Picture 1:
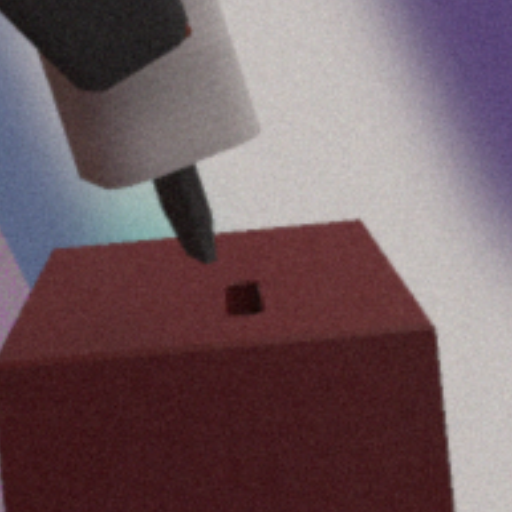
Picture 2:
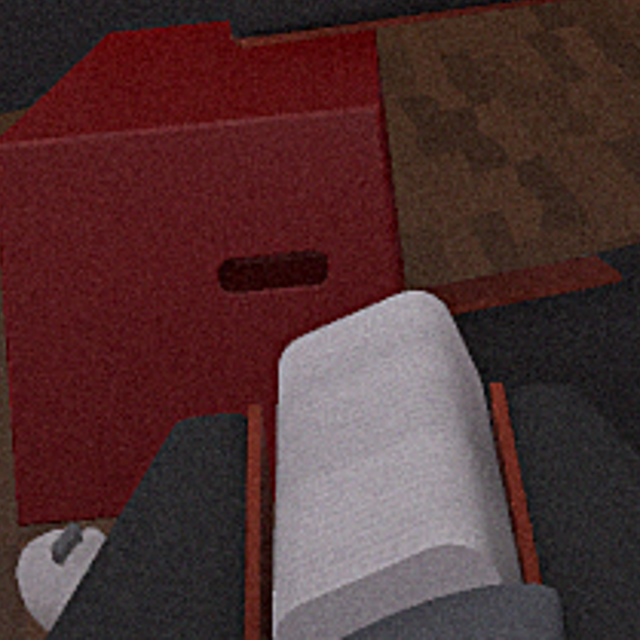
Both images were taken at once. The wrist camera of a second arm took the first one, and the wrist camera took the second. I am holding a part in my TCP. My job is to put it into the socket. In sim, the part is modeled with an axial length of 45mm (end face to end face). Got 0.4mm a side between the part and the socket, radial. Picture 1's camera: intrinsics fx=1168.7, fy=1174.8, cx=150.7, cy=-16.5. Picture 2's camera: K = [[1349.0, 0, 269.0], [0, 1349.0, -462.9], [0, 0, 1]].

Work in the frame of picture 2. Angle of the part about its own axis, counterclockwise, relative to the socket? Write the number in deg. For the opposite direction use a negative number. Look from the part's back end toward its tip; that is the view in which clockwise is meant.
18

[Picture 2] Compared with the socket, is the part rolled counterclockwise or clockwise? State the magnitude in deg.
18 degrees counterclockwise
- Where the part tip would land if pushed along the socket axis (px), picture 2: [374, 297]
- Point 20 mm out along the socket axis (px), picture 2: [244, 430]
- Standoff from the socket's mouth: 4 mm
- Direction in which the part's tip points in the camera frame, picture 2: [0.02, -0.03, 1.00]

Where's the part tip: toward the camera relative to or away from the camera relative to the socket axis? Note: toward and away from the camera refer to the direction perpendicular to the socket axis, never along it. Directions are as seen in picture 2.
Away

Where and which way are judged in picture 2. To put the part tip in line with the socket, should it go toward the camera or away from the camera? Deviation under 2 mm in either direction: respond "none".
none
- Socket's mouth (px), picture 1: [242, 297]
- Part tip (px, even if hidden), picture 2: [375, 321]

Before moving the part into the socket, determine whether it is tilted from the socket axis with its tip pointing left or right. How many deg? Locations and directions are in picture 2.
3 degrees left

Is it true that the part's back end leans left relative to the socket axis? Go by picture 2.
No
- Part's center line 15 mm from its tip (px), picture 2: [394, 527]
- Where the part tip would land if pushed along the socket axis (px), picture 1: [209, 333]
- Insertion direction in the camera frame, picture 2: [0.07, 0.19, 0.98]

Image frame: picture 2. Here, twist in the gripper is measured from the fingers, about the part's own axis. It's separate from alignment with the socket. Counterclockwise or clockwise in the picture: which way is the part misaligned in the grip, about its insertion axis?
counterclockwise

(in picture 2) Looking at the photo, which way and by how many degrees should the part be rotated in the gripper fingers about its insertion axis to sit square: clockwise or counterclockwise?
clockwise, 19°
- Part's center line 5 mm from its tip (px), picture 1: [167, 157]
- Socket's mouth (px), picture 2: [273, 273]

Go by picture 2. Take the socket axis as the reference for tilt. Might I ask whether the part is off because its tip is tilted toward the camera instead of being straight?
Yes

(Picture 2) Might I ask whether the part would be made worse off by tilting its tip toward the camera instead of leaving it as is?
Yes
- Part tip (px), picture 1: [201, 257]

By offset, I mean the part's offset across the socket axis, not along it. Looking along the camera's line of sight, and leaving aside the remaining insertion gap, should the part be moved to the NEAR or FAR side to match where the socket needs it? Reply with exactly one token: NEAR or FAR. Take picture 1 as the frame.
FAR

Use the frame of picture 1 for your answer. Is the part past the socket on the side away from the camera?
No
